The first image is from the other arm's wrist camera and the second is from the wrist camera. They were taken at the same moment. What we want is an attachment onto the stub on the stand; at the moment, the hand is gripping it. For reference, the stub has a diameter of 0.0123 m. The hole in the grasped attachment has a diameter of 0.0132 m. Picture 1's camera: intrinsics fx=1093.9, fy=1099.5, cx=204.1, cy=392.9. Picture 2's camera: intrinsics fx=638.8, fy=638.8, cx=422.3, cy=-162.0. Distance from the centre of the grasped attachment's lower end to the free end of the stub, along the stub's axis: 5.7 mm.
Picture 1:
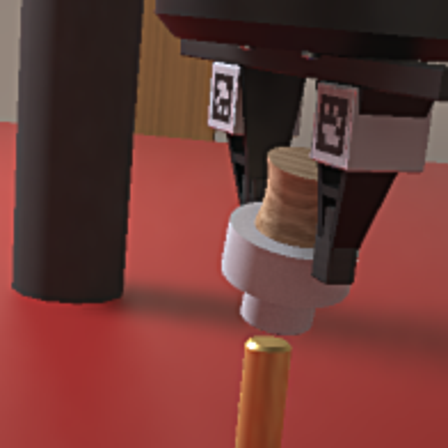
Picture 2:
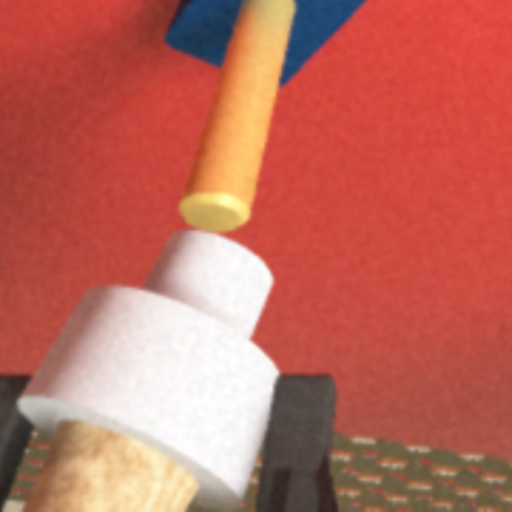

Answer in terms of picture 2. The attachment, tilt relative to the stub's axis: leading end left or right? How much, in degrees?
Right, 14°
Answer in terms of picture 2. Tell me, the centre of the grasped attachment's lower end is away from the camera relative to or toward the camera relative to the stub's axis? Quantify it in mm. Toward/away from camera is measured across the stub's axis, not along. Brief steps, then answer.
Picture 2: leading end at (220, 260), stub at (212, 217)
Picture 1: leading end at (276, 317), stub at (269, 341)
Let g be the gap along the axis, d the offset away from picture 2's camera, and s the offset to the right in picture 2
s ≈ 3.1 mm
In picture 2 it looks 5.9 mm out along the axis: 0.91 g + 0.42 d - 0.01 s = 5.9
In picture 1 it looks 1.2 mm across the axis (right is positive): 0.98 d - 0.18 s = 1.2
Solving: g = 5.7 mm, d = 1.8 mm
So: Away, 1.8 mm
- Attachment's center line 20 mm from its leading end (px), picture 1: (291, 248)
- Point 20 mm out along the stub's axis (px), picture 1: (277, 266)
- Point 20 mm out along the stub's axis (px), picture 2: (175, 358)
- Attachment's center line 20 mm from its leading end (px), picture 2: (150, 407)
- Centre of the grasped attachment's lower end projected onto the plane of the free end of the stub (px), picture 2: (229, 225)
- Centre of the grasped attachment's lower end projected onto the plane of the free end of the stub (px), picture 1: (274, 338)
